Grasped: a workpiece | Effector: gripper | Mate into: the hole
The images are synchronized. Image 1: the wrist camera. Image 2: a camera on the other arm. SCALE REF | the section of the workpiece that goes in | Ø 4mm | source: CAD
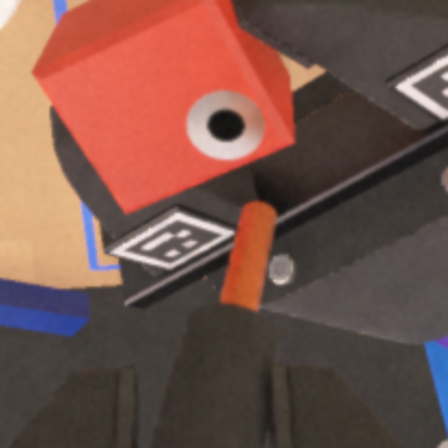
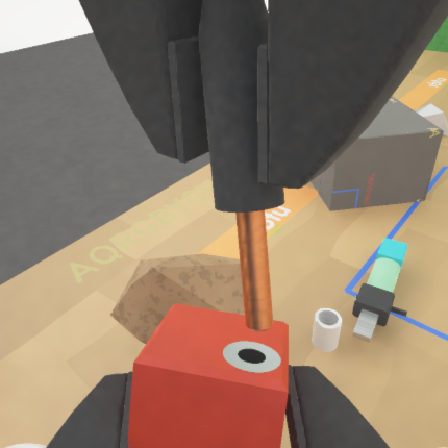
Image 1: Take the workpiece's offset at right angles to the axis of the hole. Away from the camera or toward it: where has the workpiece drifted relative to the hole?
Away from it
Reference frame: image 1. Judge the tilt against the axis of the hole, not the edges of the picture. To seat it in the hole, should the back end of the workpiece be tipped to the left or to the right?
right
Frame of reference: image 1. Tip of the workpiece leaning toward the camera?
Yes
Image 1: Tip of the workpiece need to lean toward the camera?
No
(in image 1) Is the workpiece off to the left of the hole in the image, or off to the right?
It's off to the right.
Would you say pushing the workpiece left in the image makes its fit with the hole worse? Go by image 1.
No
